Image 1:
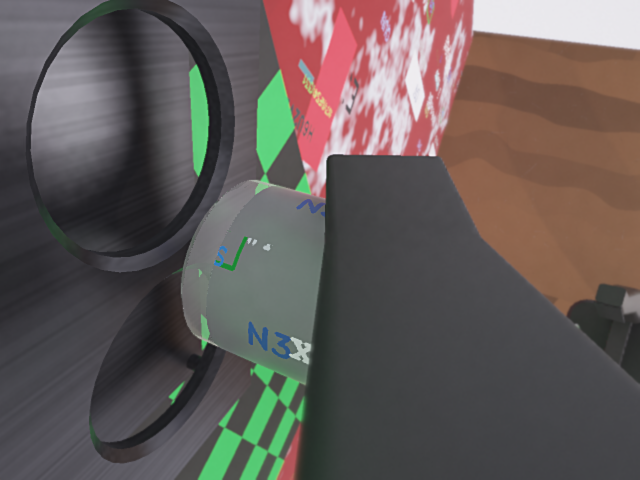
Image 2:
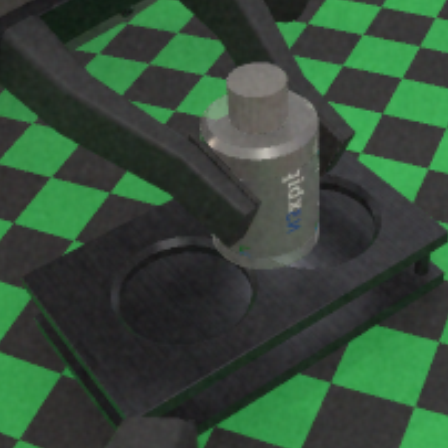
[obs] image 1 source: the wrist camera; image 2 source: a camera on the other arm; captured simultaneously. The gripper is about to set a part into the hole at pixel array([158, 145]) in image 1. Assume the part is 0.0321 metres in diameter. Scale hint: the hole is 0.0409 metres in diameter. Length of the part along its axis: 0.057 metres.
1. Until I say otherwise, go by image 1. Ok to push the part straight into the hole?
Not yet. Shift the part 15.6 mm toward the top of the picture and 16.3 mm nearer to the camera. Then guide it straight in.
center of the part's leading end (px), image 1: (229, 257)
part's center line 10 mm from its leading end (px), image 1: (274, 273)
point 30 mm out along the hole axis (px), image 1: (318, 187)
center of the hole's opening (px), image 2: (311, 218)
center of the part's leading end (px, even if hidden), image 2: (265, 235)
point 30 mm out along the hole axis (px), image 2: (310, 146)
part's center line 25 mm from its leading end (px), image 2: (261, 172)
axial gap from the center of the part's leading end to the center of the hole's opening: 10.3 mm
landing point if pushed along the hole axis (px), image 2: (267, 259)
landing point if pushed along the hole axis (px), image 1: (187, 243)

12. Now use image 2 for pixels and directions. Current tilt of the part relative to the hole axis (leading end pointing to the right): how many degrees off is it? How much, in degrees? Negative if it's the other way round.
0
